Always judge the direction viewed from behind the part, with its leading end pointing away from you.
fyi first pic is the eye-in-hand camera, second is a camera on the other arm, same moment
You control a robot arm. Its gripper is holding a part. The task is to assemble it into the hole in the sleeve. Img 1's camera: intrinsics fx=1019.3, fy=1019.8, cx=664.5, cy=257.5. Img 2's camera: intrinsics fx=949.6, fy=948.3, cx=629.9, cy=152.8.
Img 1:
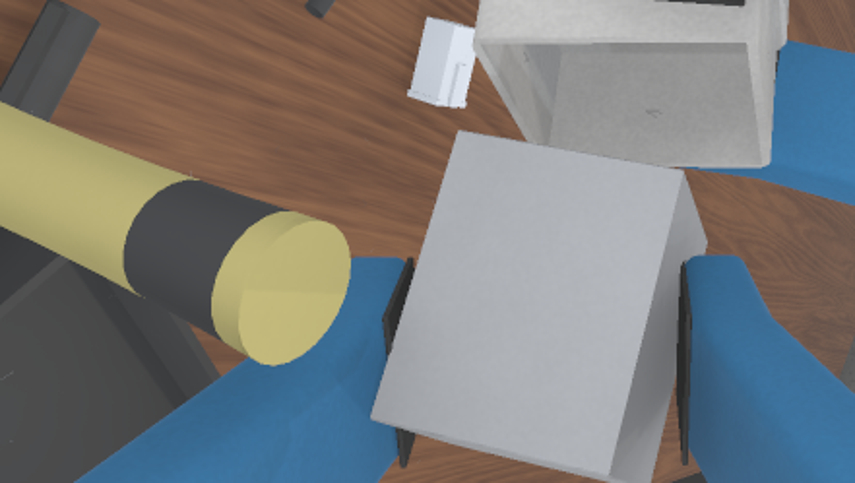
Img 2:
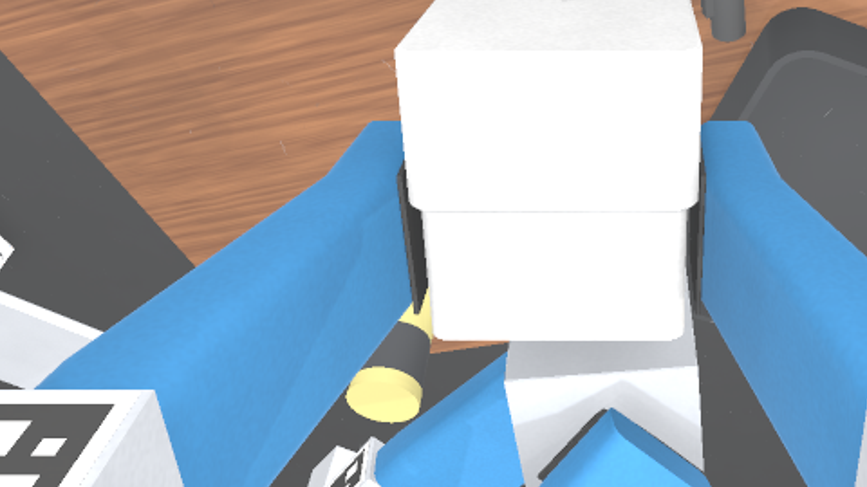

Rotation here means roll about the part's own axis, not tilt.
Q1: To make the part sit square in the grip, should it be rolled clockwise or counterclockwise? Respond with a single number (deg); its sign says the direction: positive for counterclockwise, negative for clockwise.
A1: -10

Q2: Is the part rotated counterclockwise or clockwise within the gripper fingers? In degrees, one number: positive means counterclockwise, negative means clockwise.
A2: 10
